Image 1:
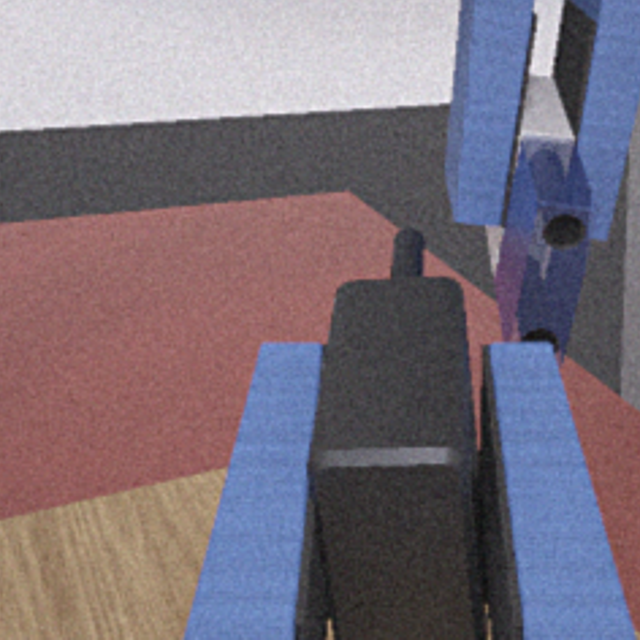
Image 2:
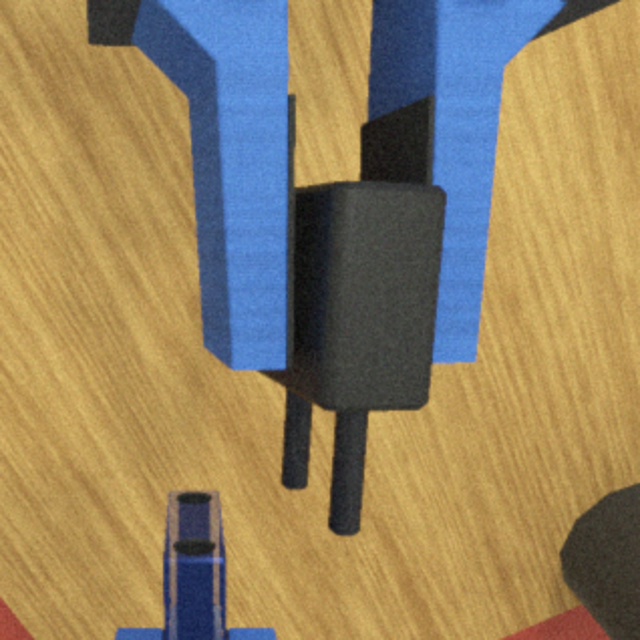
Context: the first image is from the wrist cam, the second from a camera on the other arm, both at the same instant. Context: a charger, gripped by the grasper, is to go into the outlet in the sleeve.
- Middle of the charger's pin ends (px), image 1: (415, 298)
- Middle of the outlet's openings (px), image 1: (551, 290)
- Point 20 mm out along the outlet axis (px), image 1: (575, 392)
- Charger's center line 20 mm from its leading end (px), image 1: (411, 399)
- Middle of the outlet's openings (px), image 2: (194, 519)
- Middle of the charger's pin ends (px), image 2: (316, 507)
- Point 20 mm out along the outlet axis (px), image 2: (192, 386)
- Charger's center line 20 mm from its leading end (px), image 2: (325, 377)
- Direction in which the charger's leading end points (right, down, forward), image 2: [-0.03, 0.99, 0.16]
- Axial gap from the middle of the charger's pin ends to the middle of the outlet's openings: 0.3 mm
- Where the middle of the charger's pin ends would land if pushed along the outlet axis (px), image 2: (316, 509)
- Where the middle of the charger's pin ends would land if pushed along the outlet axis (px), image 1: (415, 296)

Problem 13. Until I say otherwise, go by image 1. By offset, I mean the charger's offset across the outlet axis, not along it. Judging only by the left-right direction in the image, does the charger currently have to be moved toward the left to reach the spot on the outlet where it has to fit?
No

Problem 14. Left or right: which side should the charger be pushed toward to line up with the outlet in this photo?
right

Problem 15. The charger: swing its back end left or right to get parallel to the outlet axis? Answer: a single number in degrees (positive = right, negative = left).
2.5

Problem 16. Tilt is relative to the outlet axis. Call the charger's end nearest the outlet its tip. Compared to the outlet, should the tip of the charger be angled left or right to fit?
Left.

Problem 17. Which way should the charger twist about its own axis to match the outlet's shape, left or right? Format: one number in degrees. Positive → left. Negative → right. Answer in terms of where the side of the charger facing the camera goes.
-13.3

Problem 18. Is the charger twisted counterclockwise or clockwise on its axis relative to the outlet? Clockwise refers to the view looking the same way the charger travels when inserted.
Counterclockwise

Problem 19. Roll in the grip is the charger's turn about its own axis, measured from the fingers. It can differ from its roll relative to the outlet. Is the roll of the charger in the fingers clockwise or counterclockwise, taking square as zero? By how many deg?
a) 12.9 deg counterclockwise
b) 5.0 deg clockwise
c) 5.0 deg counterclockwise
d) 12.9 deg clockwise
c
